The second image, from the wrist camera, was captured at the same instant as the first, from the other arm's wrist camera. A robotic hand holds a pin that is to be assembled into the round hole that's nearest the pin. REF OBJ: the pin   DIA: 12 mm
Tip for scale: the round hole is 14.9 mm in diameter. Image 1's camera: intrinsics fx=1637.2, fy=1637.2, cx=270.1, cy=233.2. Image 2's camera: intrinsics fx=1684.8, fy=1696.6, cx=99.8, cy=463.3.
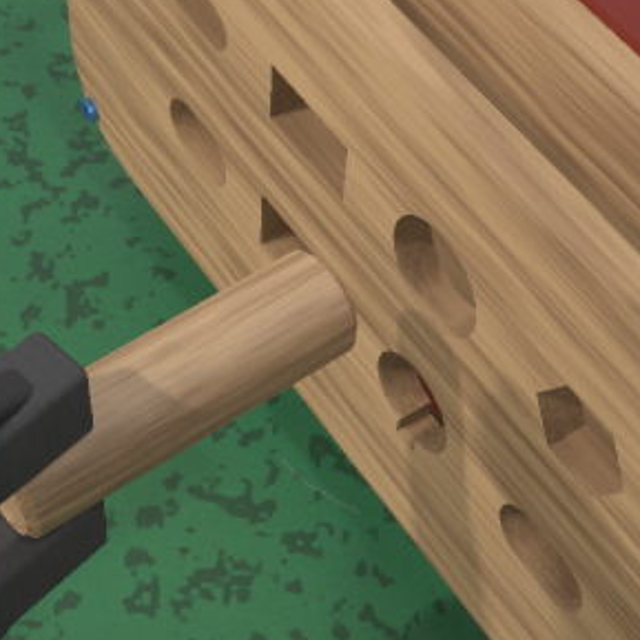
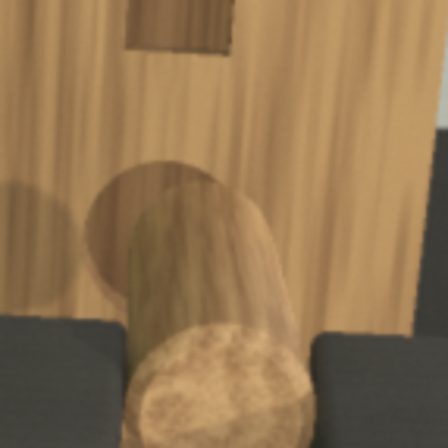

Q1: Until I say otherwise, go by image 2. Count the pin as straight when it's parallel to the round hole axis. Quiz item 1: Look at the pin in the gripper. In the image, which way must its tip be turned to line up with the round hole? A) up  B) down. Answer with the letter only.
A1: B
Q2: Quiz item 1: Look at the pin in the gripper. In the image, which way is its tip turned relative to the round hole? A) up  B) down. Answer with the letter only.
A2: A
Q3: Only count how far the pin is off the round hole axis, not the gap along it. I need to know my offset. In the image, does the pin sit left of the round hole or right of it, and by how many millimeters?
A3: Right of it, 3.2 mm
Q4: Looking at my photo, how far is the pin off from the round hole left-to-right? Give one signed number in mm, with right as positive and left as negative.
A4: +3.2 mm
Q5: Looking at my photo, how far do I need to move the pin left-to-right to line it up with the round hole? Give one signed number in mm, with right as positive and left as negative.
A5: -3.2 mm
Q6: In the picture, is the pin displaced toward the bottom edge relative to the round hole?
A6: No
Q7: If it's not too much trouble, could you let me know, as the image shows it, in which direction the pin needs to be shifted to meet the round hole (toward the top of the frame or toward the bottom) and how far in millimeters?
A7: Toward the bottom of the frame, 2.0 mm
